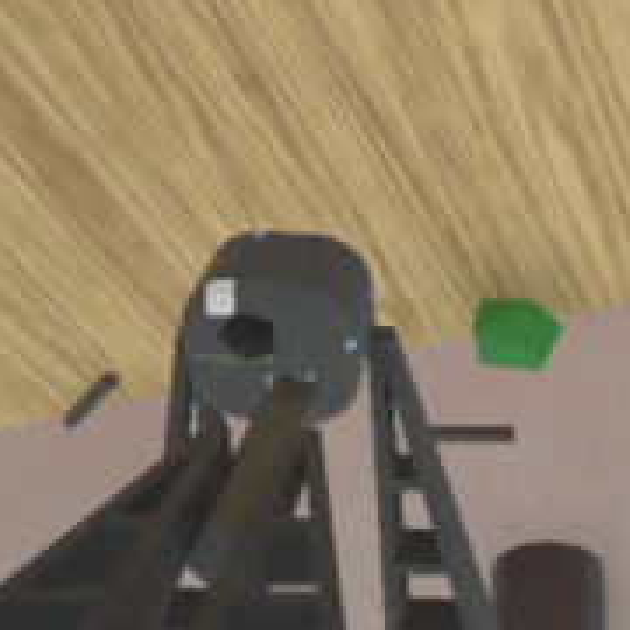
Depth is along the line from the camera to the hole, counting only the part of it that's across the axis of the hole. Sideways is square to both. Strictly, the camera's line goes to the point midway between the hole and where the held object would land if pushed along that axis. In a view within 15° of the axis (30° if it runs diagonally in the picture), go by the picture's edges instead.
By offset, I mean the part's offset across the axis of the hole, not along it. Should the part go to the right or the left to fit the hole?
It should go to the left.
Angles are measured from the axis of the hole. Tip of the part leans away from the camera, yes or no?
Yes
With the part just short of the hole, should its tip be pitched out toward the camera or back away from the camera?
Out toward the camera
